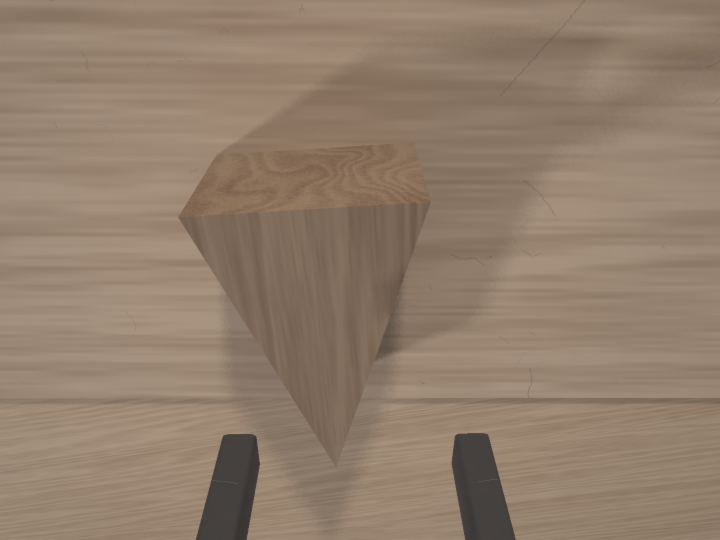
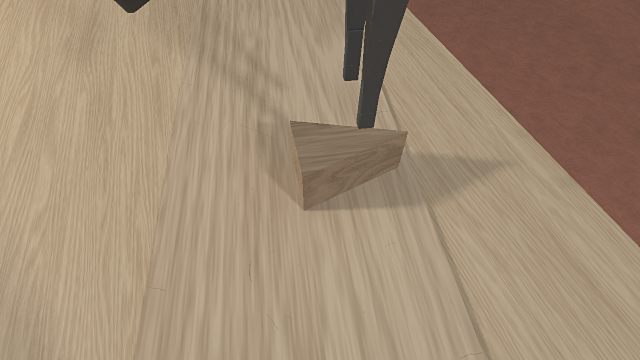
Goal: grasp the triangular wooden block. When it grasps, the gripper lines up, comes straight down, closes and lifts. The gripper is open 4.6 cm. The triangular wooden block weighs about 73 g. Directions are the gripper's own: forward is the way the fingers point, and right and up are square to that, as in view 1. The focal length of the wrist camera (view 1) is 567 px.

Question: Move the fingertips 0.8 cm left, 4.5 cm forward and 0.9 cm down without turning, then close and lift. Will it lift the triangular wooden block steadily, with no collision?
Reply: Yes
